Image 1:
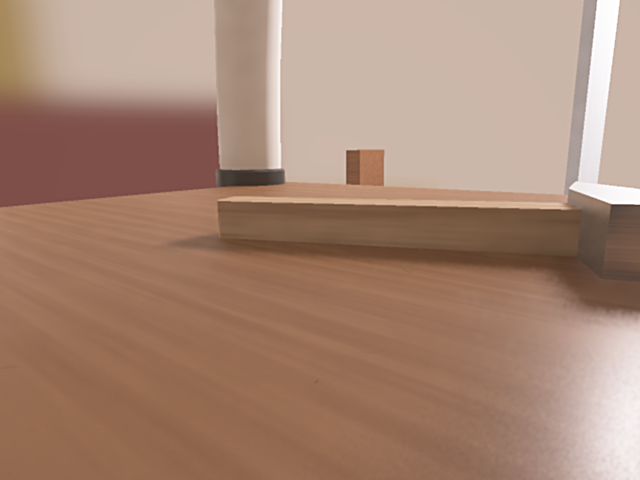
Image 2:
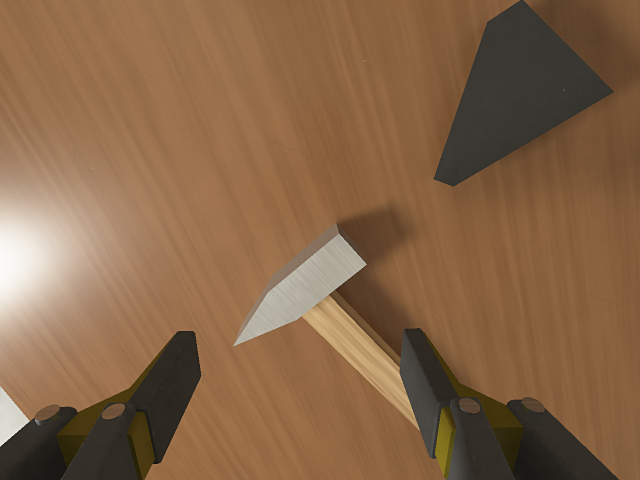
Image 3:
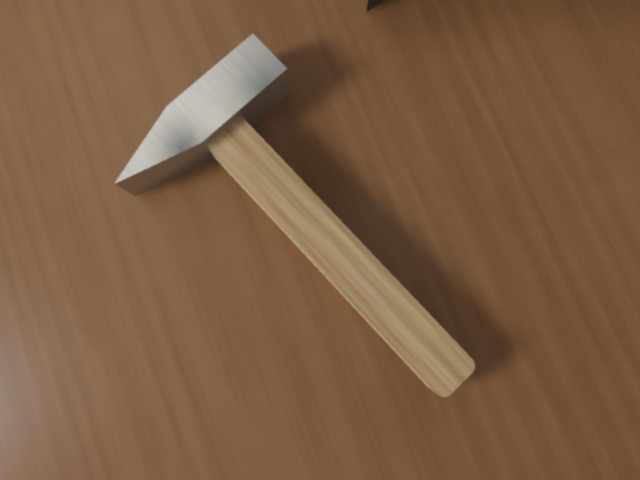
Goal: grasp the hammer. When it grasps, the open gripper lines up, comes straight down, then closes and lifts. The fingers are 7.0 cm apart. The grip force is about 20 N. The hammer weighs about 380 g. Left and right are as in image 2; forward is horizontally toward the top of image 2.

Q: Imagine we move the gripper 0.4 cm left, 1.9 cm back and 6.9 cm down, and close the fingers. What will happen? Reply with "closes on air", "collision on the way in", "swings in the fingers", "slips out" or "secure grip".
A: closes on air

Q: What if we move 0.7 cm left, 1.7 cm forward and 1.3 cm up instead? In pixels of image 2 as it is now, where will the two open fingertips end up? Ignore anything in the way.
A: (151, 334) and (391, 331)

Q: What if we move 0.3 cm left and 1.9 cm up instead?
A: (163, 397) and (406, 393)

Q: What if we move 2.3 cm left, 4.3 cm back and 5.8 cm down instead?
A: (201, 352) and (326, 350)
